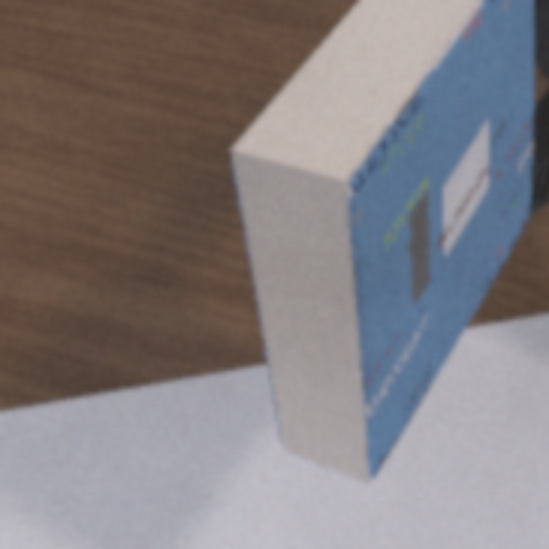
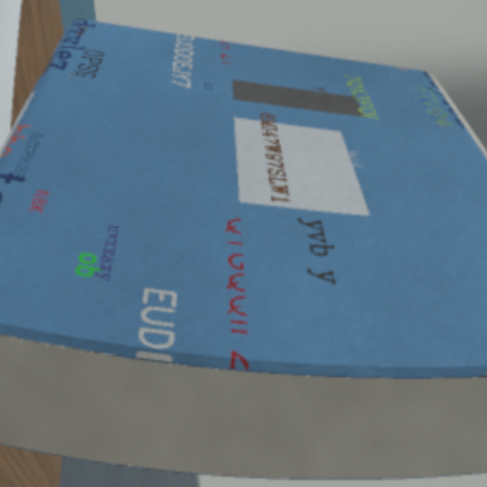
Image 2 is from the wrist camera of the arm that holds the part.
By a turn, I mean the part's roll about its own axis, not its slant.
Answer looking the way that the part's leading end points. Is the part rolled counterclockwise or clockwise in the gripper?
Clockwise

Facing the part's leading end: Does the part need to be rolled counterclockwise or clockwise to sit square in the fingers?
Clockwise

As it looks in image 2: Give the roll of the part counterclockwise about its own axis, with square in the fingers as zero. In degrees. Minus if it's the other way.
-9

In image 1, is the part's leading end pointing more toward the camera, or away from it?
Toward

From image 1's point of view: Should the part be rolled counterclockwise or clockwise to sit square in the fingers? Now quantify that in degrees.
Clockwise, 9°
